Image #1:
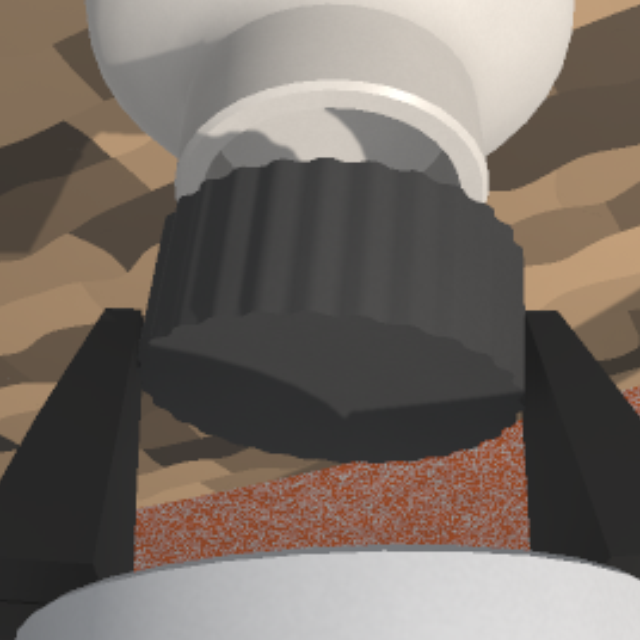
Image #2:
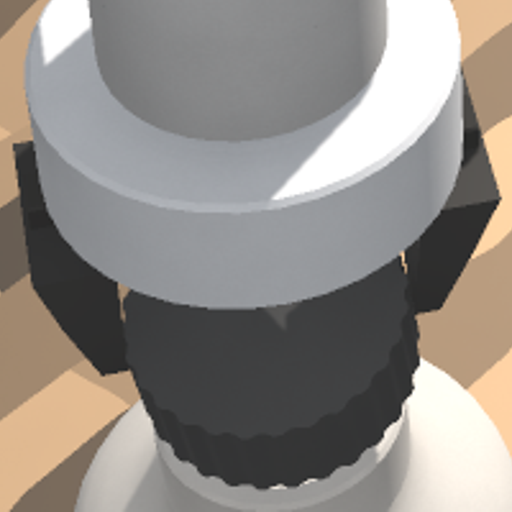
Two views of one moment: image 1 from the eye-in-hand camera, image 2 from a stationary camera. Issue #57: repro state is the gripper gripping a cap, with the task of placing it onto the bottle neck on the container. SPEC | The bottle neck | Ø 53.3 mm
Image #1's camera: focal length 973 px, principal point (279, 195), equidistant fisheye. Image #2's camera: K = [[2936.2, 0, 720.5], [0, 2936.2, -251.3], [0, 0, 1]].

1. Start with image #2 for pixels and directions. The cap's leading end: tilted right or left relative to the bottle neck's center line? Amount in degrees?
4° right
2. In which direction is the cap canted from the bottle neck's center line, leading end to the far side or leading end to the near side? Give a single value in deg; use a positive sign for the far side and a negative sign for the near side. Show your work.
If it were straight, the cap would be seen about 36° from end-on
It's seen about 29° from end-on
Its back end leans 36 - 29 = 7° to the near side, so its leading end points to the far side
Answer: 7
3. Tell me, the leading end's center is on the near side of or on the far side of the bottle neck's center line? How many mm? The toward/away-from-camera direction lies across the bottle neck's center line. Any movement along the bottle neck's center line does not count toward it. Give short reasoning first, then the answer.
Image #2: leading end at (281, 359), bottle neck at (279, 399)
Image #1: leading end at (341, 265), bottle neck at (331, 201)
Let g be the gap along the axis, d the offset away from image #2's camera, and s the offset to the right in image #2
s ≈ 1.5 mm
In image #2 it looks 8.0 mm out along the axis: 0.58 g + 0.81 d = 8.0
In image #1 it looks 10.1 mm out along the axis: 0.76 g - 0.65 d + 0.07 s = 10.1
Solving: g = 13.4 mm, d = 0.3 mm
Answer: 0.3 mm to the far side
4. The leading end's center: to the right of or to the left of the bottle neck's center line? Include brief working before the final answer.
Leading end at (281, 359), bottle neck at (279, 399)
Gap along the axis ≈ 13.5 mm
Pushed straight on, it lands at (286, 397)
Its miss has a component of 7.2 px right
Scale that way ≈ 4.82 px/mm
Offset = 7.2 / 4.82 = 1.5 mm
Answer: Right
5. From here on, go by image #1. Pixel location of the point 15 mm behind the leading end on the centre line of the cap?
(333, 350)
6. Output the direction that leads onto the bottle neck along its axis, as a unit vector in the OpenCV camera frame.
[0.03, -0.75, 0.66]
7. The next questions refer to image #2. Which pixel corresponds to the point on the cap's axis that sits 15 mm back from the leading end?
(270, 325)
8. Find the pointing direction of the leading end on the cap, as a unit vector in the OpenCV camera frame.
[0.02, 0.63, 0.78]
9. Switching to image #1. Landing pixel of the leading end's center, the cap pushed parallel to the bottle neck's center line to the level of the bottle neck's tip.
(340, 201)
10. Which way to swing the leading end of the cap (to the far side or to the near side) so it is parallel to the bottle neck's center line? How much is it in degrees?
7° to the far side
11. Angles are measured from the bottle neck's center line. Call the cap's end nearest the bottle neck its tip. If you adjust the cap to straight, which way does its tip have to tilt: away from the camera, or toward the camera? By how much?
Away from the camera, 7 degrees
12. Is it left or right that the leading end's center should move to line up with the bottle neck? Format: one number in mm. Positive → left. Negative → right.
1.5
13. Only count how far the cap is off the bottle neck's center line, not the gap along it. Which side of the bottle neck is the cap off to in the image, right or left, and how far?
Right, 1.5 mm
